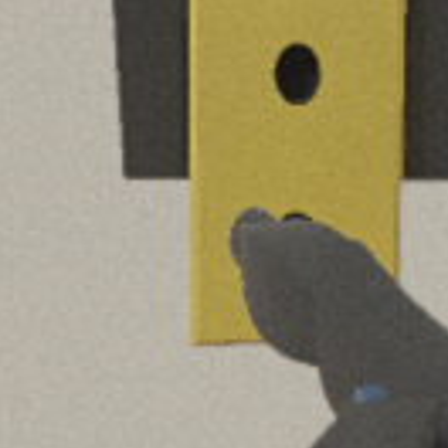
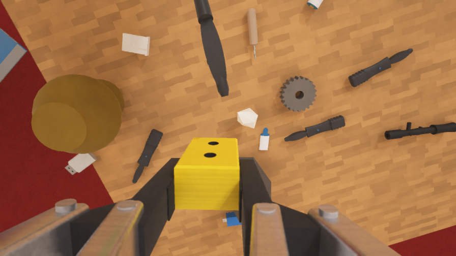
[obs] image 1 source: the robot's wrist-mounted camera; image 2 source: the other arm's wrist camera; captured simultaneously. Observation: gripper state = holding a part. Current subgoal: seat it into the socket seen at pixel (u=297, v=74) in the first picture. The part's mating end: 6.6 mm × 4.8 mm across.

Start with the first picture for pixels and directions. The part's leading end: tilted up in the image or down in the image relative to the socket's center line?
up
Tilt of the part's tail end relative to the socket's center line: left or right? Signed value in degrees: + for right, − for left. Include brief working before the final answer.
Leading end at [247, 233]
30 mm back along its center line: [345, 327]
If it were straight, that would be at [247, 311]
The difference has a component of 97.6 px right
At about 12.71 px/mm, that's 97.6 / 12.71 = 7.7 mm
Its tail end leans asin(7.7 / 30) = 15° that way, so its leading end points left
=> 15
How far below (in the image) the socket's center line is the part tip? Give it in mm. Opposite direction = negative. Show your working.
Leading end at [247, 233], socket at [297, 74]
Gap along the axis ≈ 22.0 mm
Pushed straight in, it lands at [247, 191]
Its miss has a component of 115.9 px down in the image
Scale that way ≈ 9.24 px/mm
Offset = 115.9 / 9.24 = 12.5 mm
=> 12.5
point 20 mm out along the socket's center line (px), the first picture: [303, 99]
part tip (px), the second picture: [225, 96]
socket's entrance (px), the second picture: [210, 155]
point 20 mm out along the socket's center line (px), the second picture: [210, 103]
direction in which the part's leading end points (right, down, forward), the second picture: [0.24, 0.96, 0.13]
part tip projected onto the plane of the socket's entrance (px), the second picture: [224, 146]
